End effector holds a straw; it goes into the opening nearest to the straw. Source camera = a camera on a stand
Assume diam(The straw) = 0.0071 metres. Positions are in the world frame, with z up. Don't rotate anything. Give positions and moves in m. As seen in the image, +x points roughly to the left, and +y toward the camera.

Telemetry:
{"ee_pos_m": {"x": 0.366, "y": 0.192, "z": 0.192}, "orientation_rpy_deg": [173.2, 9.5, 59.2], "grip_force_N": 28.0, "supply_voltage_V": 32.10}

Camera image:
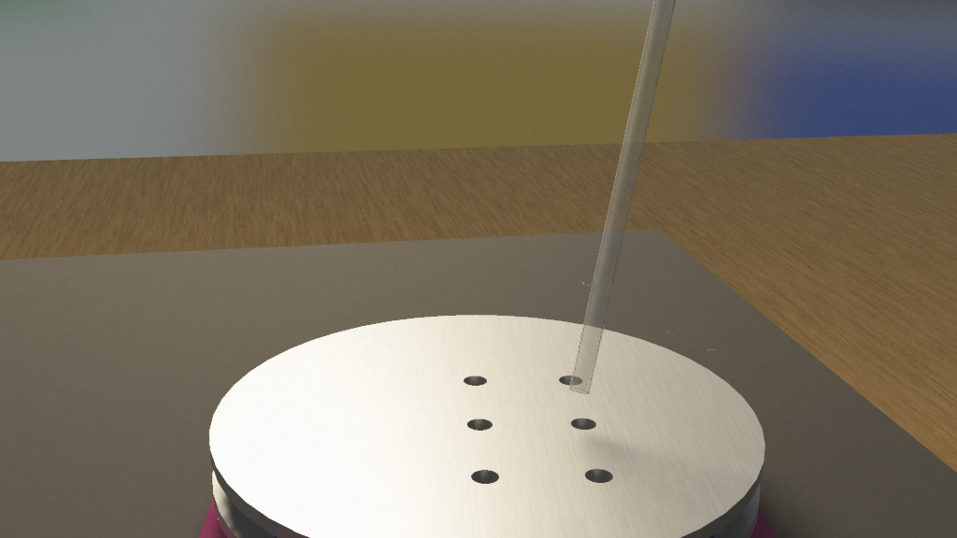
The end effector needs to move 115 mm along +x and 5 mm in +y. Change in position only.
{"x": 0.115, "y": 0.005, "z": 0.000}
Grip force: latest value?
28.0 N
